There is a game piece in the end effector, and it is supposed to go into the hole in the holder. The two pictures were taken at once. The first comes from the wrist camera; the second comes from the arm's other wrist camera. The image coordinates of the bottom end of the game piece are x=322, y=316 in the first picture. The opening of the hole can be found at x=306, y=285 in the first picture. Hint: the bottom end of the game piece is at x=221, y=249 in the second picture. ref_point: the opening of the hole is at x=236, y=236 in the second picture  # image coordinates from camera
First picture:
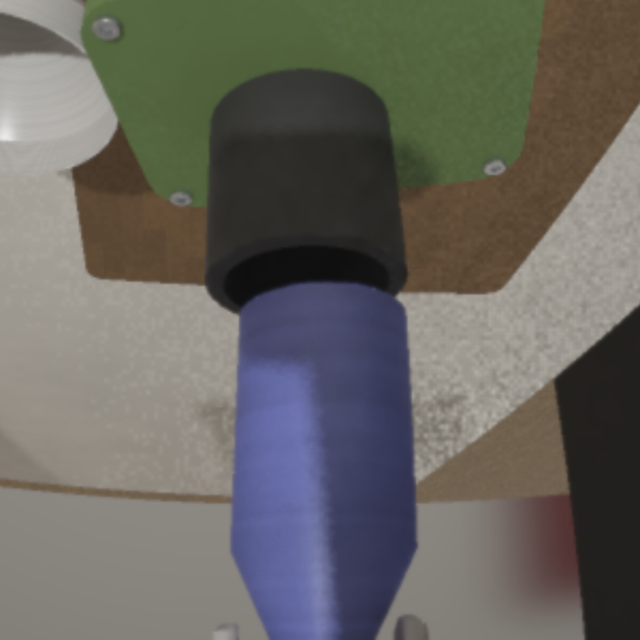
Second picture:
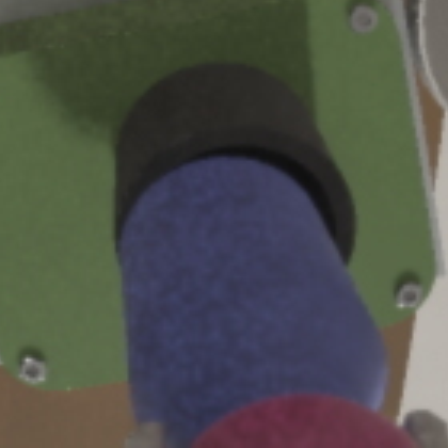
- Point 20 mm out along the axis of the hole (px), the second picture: x=253, y=302
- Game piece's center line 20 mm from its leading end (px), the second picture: x=240, y=316
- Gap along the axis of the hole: 5 mm
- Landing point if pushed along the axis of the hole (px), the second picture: x=218, y=234
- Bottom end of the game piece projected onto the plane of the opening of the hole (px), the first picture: x=321, y=287
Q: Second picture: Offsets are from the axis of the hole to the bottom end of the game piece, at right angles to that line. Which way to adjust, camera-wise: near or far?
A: Far.
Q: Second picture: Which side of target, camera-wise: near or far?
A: Near.
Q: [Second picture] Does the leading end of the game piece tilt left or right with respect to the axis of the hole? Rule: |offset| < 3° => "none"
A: none
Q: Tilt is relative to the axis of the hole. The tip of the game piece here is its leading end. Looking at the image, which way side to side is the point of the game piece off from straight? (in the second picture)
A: Left
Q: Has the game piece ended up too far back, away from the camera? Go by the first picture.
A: Yes
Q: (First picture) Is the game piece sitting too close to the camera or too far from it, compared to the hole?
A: Too far
